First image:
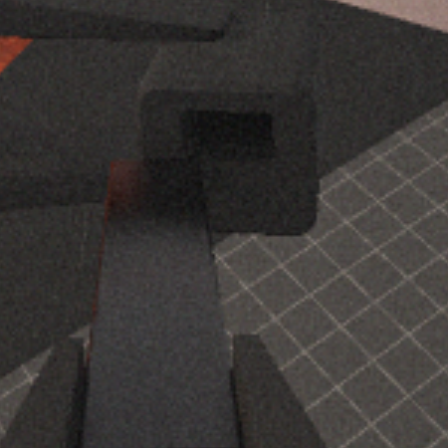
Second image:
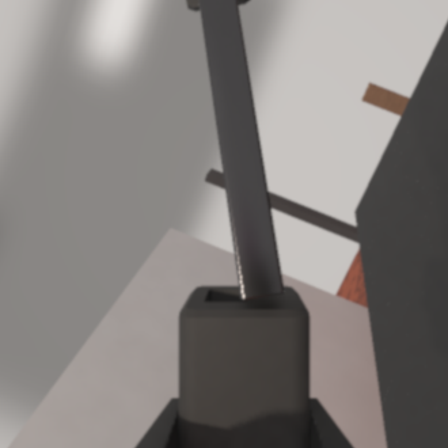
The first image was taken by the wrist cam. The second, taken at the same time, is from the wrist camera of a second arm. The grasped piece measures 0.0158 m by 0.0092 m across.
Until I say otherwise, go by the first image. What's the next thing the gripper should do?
Tilt the grasped piece's tail end 7 deg left and 12 deg to the far side, pivoting on its tip. Move the grasped piece 9 mm right and 12 mm to the near side. Then guide it straight in.
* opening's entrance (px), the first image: (227, 137)
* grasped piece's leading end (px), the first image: (155, 184)
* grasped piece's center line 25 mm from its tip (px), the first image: (156, 233)
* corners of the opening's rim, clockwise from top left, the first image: (180, 109), (273, 112), (274, 166), (182, 161)
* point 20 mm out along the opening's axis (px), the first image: (212, 188)
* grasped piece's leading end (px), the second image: (262, 296)
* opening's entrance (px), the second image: (226, 295)
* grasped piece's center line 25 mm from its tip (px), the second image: (245, 186)
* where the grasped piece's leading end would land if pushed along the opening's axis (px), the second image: (262, 306)
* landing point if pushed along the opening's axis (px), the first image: (157, 179)

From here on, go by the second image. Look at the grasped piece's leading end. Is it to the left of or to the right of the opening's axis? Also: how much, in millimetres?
8 mm right
